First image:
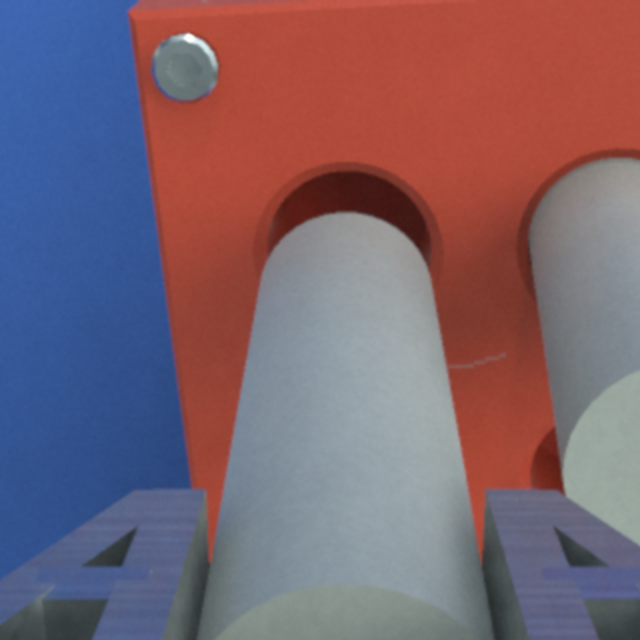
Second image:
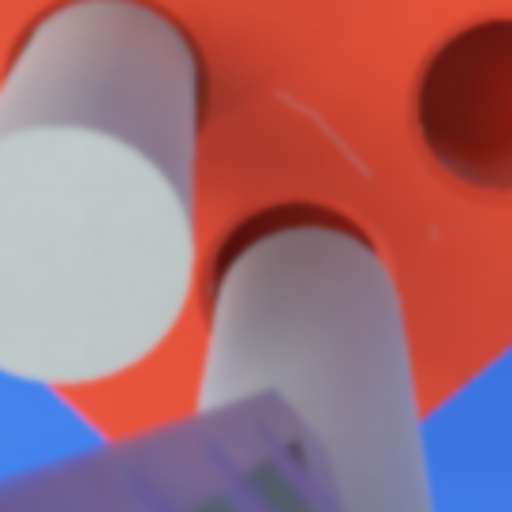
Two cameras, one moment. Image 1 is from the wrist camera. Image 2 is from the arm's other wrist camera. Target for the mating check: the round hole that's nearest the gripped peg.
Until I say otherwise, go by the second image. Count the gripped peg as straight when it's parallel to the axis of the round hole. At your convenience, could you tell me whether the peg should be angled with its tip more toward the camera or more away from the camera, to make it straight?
Toward
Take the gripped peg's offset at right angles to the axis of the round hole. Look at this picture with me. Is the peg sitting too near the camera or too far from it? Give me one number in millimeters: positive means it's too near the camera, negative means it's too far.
+0.8 mm
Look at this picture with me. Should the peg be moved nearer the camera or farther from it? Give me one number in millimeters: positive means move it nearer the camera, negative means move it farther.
-0.8 mm
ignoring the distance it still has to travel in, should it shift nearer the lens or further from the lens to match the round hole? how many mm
further from the lens, 0.8 mm
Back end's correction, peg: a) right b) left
a
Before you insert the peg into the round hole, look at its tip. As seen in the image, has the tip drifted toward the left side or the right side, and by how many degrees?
The right side, 4 degrees
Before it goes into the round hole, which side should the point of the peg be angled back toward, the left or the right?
It should be angled back toward the left.
